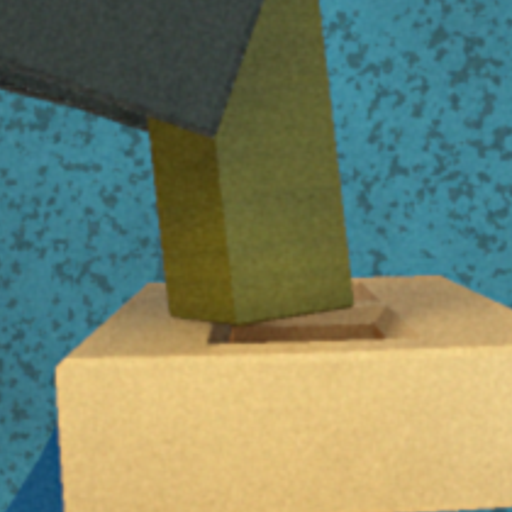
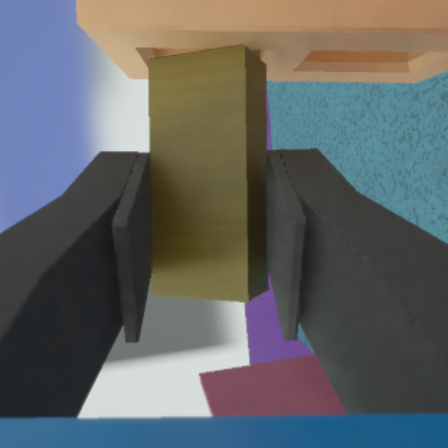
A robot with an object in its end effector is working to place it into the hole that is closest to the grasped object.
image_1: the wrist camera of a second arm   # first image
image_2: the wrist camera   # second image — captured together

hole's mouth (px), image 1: (307, 323)
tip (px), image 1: (256, 313)
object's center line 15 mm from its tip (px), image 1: (241, 183)
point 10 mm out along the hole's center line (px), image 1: (305, 236)
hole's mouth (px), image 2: (208, 60)
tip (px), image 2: (208, 60)
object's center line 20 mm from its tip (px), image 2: (209, 154)
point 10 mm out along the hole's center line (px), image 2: (207, 105)
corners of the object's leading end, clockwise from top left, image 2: (147, 58), (244, 42), (266, 62), (178, 74)
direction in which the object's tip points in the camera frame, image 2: [-0.01, -1.00, -0.01]
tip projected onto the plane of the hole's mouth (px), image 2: (208, 54)
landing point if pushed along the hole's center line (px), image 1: (257, 324)
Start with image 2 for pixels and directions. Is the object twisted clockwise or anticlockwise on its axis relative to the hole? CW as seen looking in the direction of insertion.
anticlockwise
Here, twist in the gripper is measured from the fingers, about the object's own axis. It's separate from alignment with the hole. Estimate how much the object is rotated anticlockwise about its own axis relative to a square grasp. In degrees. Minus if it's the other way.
+24
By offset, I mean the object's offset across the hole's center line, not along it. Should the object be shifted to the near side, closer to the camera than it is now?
No
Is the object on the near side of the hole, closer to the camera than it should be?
Yes
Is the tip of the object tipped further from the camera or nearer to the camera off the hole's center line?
further
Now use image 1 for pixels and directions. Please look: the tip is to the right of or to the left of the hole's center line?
left
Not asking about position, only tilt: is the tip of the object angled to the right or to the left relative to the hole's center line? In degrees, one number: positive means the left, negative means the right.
-5
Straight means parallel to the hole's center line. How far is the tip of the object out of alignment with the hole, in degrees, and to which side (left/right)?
5 degrees, right
